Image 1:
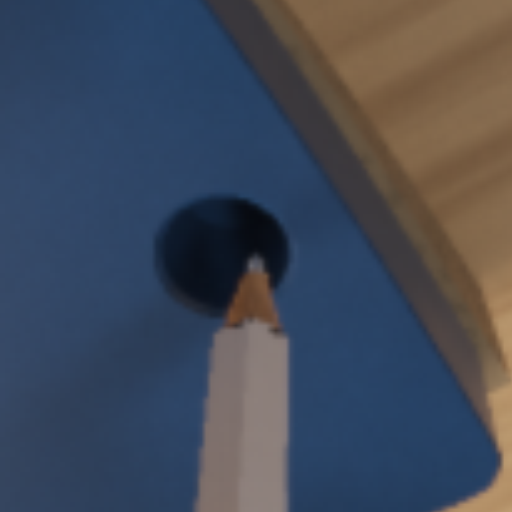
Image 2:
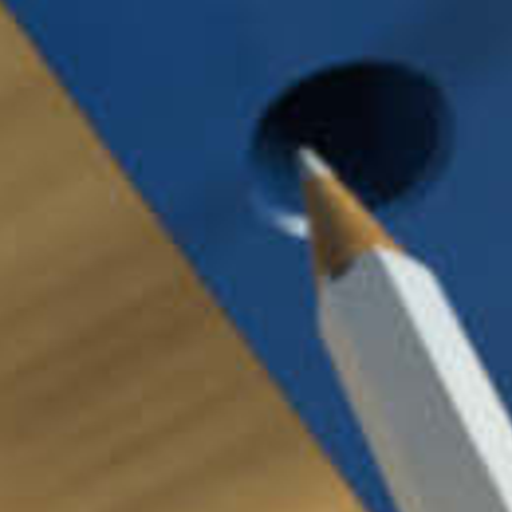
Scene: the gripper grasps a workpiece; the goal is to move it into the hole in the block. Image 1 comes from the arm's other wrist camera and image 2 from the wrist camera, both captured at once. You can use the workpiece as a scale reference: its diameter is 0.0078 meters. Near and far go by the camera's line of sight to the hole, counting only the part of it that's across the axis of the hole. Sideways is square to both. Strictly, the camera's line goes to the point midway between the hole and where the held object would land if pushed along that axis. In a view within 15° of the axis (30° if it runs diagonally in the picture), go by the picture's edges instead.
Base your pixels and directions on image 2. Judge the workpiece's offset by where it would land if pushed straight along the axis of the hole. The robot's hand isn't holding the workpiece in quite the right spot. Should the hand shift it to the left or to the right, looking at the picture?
It should shift it to the right.

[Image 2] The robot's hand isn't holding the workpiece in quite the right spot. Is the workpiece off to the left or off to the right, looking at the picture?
It's off to the left.

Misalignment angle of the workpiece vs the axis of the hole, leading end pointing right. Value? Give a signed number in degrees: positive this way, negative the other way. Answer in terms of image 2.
-1

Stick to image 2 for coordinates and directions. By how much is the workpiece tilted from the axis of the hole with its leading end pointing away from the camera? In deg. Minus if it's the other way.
2
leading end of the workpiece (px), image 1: [256, 259]
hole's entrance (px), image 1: [225, 257]
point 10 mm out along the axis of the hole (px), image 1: [220, 303]
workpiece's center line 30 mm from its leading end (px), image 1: [246, 435]
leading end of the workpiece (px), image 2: [302, 153]
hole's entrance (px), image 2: [347, 151]
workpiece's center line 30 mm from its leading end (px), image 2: [432, 422]
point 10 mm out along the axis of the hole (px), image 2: [387, 235]
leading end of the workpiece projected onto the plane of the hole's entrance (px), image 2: [301, 152]
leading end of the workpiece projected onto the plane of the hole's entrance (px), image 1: [256, 258]
